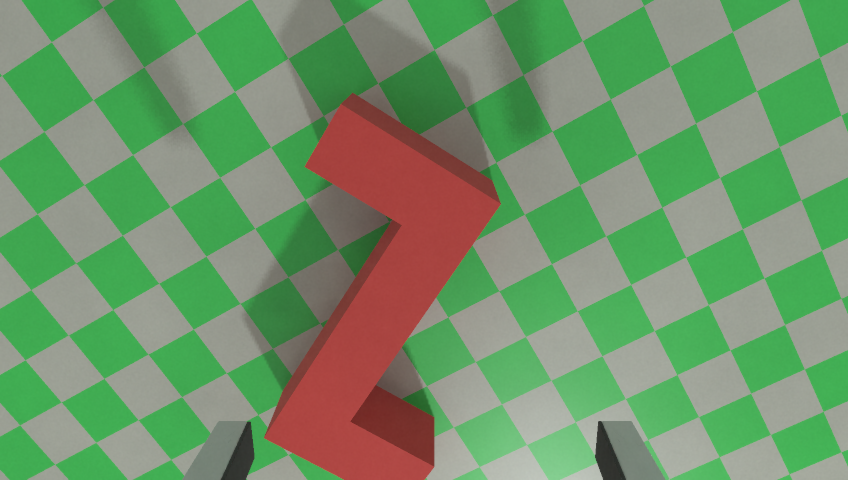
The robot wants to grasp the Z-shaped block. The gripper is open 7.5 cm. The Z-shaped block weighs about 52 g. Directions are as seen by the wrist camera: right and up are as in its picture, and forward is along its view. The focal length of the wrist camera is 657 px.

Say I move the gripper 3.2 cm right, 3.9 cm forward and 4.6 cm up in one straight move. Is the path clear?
No.
